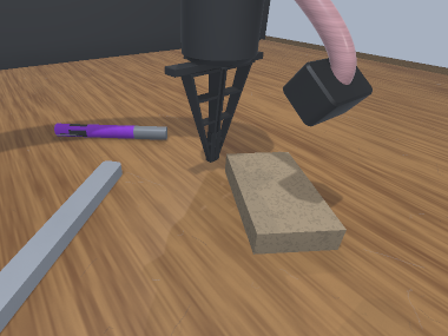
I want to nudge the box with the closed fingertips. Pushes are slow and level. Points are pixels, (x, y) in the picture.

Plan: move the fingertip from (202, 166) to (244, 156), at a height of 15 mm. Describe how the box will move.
It slides, and turns clockwise by about 20° (seen from above).
